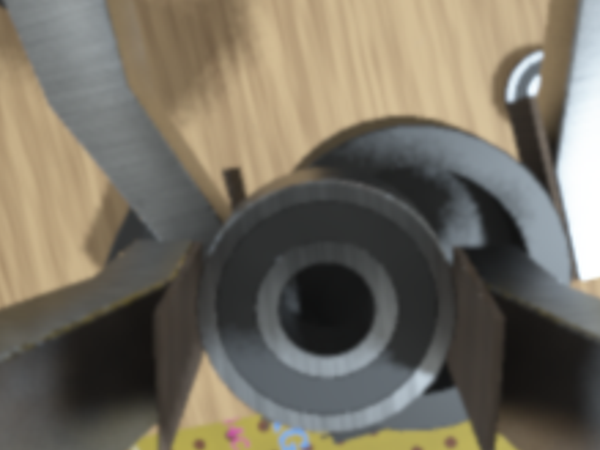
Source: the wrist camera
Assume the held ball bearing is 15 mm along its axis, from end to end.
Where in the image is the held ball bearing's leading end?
[326, 283]
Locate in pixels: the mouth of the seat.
[414, 283]
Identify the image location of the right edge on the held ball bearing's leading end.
[440, 258]
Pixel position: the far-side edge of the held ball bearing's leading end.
[351, 392]
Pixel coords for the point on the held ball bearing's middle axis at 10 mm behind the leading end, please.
[326, 300]
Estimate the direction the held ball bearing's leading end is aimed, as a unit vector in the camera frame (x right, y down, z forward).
[0.00, -0.16, 0.99]
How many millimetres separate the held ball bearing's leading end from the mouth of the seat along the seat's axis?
0.2 mm
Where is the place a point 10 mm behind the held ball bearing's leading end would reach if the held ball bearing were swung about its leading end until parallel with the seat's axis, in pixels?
[326, 300]
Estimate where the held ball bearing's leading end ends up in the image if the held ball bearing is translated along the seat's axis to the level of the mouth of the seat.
[326, 283]
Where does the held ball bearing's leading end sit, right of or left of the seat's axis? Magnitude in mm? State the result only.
left, 14.6 mm
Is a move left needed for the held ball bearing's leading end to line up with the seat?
no
